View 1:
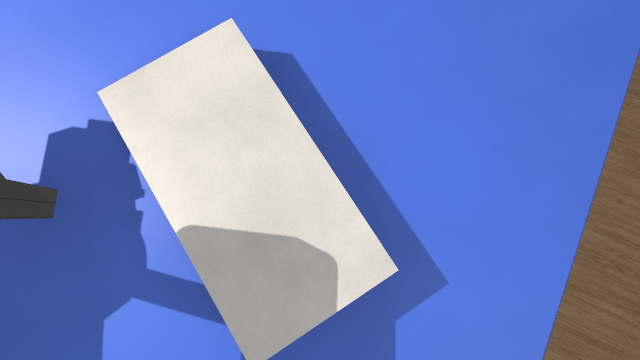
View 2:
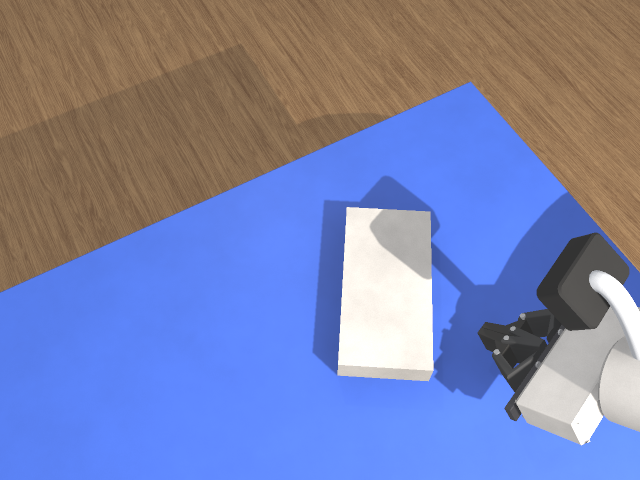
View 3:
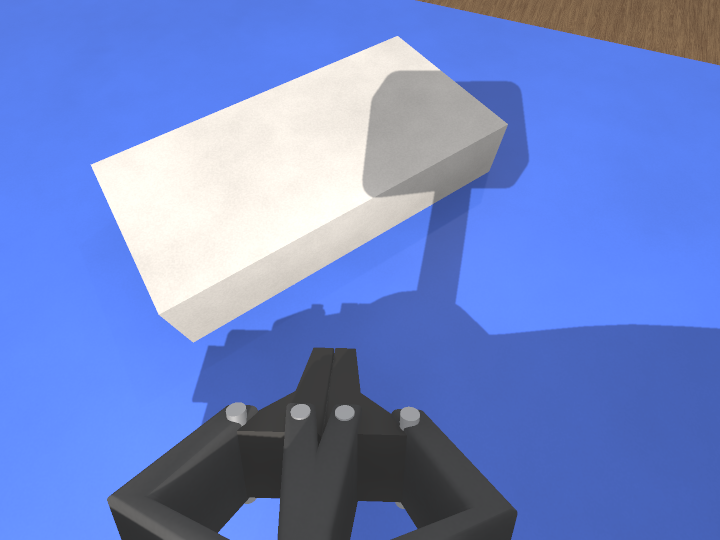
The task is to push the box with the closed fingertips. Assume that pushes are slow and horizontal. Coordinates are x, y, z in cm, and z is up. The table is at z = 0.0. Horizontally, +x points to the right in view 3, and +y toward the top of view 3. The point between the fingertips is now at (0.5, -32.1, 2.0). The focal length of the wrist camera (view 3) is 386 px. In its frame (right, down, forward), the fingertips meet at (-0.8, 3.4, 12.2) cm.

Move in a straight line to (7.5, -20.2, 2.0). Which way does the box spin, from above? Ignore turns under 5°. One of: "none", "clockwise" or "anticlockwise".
anticlockwise

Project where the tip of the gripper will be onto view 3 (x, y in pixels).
(495, 117)

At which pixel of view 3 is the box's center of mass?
(309, 168)
